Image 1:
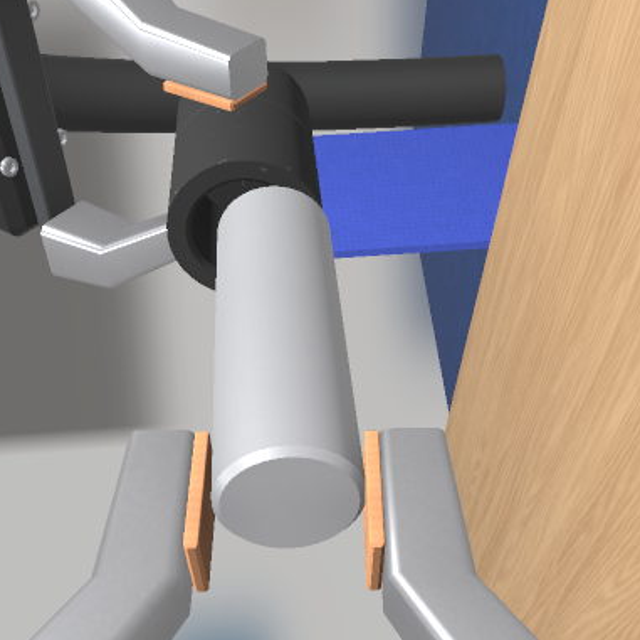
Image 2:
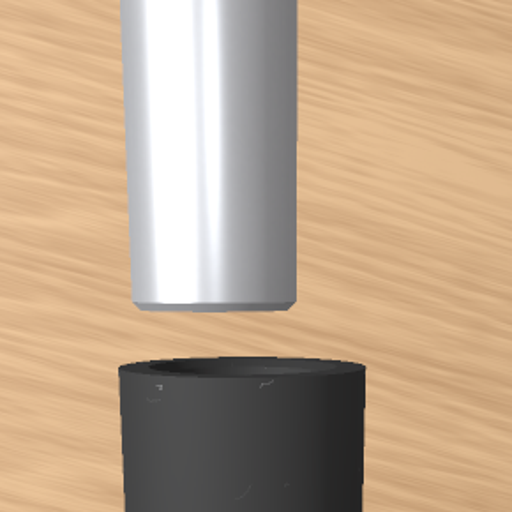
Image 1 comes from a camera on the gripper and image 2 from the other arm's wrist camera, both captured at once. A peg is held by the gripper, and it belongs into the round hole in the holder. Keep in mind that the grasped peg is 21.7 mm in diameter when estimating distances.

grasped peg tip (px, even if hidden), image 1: [273, 233]
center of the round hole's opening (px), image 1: [246, 232]
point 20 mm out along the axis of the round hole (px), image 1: [247, 292]
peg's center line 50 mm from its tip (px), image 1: [284, 415]
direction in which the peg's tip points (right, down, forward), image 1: [-0.07, -0.70, 0.71]
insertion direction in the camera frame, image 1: [-0.07, -0.70, 0.71]
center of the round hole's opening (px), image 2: [243, 365]
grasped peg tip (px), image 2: [214, 310]
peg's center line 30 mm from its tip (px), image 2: [210, 62]
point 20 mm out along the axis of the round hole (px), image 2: [241, 202]
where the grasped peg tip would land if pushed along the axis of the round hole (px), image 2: [215, 362]
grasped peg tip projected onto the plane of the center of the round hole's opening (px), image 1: [272, 214]
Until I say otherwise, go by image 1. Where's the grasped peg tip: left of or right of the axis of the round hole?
right
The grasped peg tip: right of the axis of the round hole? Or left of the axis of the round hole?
right
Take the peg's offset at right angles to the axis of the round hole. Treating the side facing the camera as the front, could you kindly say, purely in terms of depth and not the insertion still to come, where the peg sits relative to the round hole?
In front of it
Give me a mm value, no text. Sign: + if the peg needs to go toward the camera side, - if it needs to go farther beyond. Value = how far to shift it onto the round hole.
-4
